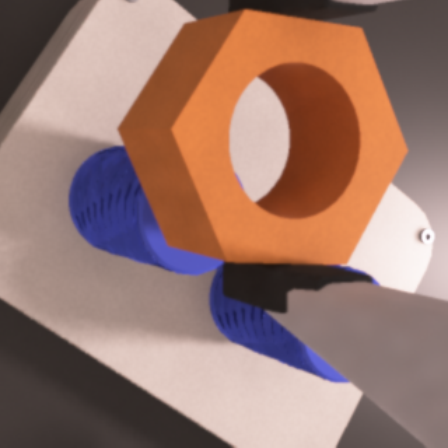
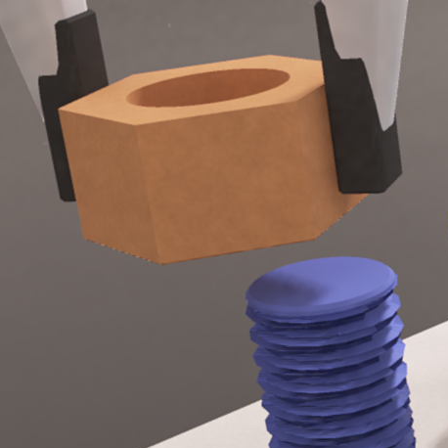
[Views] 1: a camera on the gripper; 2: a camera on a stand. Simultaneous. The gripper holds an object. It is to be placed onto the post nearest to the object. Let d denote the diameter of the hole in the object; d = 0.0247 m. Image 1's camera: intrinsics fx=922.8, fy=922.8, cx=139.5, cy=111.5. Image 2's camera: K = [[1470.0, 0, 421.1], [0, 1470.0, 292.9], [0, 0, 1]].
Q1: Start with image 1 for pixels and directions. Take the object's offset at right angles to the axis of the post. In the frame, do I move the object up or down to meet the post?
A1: down

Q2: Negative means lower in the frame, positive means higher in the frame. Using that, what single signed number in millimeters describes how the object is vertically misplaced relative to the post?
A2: +13.9 mm
